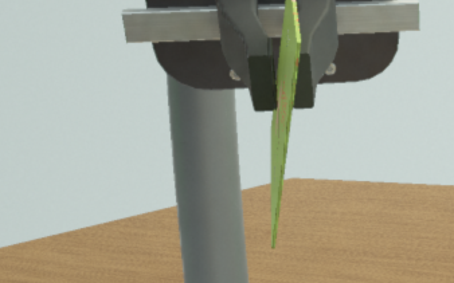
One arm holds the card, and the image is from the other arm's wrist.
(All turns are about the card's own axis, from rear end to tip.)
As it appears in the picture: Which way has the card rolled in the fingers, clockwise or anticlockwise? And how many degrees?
Clockwise, 11°
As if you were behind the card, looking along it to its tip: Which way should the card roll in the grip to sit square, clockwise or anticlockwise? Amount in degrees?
Clockwise, 11°
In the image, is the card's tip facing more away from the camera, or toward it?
Toward
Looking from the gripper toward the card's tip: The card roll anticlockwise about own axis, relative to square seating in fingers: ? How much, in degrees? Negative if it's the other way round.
11
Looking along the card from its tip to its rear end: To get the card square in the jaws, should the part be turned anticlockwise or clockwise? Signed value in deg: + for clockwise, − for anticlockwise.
-11
